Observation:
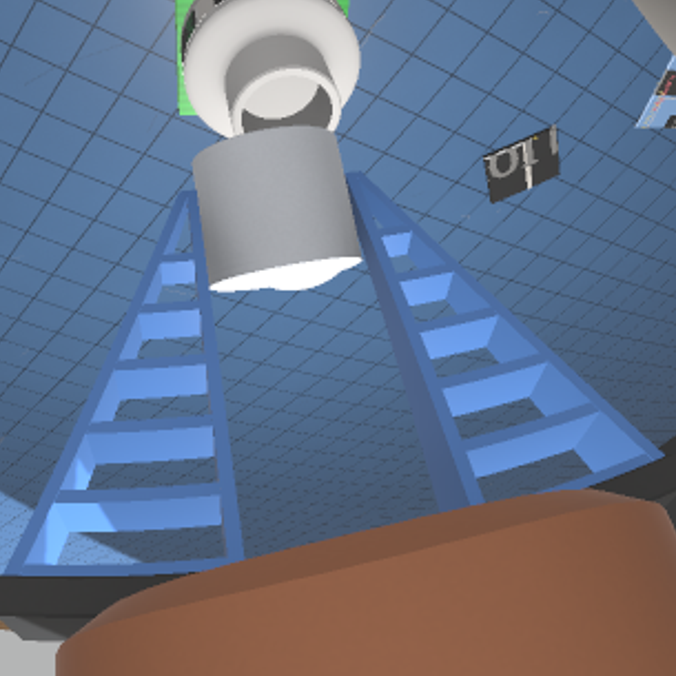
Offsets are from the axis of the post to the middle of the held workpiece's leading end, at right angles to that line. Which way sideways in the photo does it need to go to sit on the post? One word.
right
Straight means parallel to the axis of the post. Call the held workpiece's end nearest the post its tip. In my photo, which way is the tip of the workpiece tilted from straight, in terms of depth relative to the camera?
Toward the camera
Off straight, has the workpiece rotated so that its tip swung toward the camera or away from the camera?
Toward the camera
